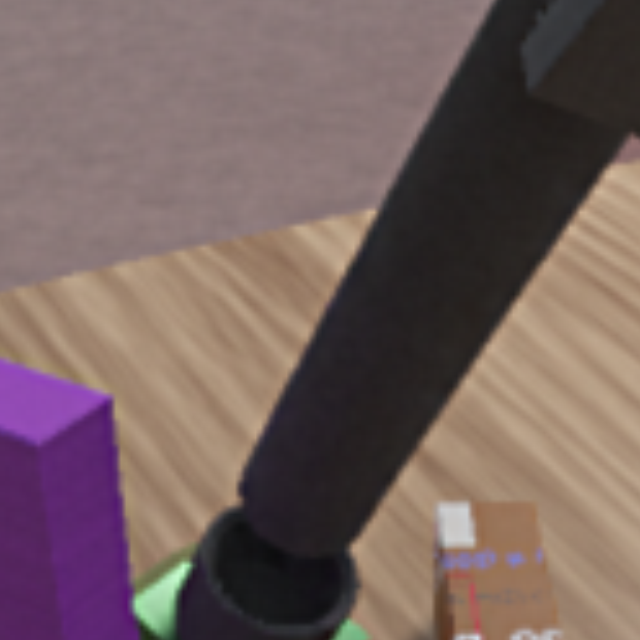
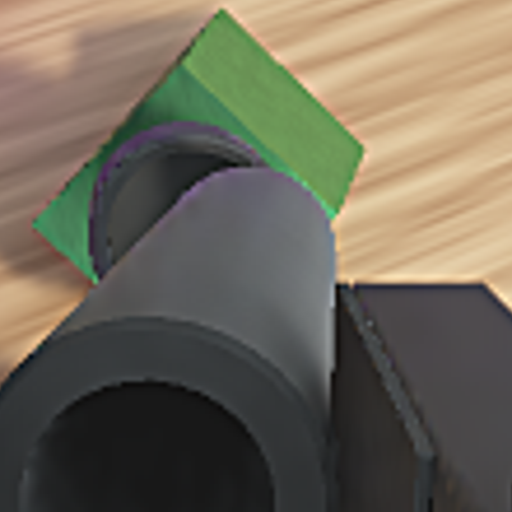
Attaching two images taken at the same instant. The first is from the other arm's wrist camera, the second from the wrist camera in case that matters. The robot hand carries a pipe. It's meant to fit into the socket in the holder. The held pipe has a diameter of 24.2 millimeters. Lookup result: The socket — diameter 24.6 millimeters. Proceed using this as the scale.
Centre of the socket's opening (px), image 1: (281, 565)
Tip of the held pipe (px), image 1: (304, 496)
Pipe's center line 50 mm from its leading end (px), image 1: (399, 335)
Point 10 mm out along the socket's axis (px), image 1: (299, 533)
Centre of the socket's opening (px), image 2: (192, 236)
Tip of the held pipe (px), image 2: (249, 253)
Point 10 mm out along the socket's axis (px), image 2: (196, 247)
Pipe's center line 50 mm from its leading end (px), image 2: (228, 306)
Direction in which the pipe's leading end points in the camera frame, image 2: [0.06, -0.18, 0.98]
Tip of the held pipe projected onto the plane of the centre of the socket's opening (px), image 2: (242, 241)
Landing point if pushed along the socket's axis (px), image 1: (284, 534)
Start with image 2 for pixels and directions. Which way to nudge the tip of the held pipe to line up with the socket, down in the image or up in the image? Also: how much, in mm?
Up, 0.8 mm
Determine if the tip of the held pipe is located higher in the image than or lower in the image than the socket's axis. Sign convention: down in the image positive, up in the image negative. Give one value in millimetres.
0.8
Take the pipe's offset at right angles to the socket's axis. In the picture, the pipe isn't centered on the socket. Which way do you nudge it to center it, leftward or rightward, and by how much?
Leftward, 7.3 mm
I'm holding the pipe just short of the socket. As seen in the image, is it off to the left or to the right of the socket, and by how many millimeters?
To the right, 7.3 mm
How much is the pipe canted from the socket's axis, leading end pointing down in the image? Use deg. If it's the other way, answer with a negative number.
2
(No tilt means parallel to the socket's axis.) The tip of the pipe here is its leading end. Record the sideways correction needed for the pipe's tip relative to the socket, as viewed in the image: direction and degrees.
Left, 8°
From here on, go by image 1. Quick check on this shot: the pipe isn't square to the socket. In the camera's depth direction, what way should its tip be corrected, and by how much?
Toward the camera, 8°
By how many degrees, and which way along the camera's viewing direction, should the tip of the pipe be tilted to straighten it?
8° toward the camera
